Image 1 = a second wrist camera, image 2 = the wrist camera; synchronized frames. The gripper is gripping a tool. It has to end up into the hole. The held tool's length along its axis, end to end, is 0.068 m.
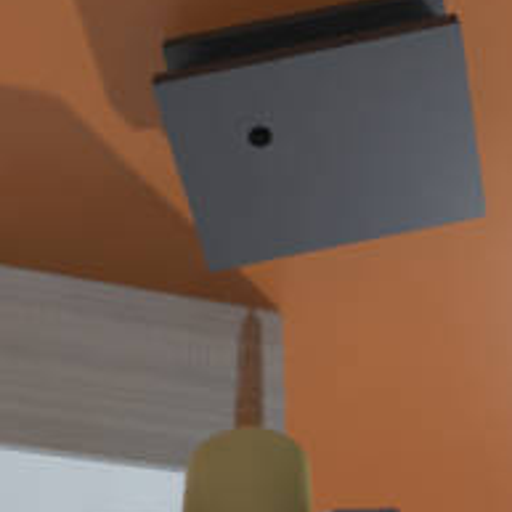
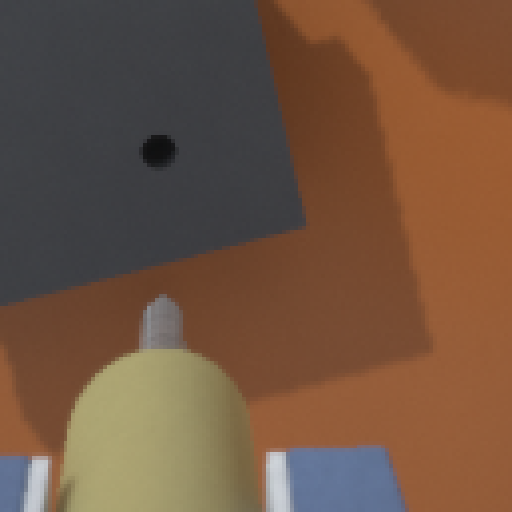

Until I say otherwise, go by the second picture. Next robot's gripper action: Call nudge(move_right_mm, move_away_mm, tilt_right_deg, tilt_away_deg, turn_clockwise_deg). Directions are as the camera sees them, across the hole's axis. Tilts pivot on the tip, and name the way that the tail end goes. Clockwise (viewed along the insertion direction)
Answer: nudge(-0.8, -0.2, 0, 0, 0)
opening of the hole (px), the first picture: (260, 137)
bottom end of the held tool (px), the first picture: (251, 308)
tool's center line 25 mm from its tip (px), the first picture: (247, 488)
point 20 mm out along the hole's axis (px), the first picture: (259, 204)
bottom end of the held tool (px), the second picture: (163, 296)
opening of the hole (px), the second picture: (158, 151)
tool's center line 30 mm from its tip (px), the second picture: (158, 496)
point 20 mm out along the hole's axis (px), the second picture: (156, 206)
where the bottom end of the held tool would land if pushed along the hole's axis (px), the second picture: (165, 153)
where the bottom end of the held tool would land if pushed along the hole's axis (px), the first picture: (255, 135)
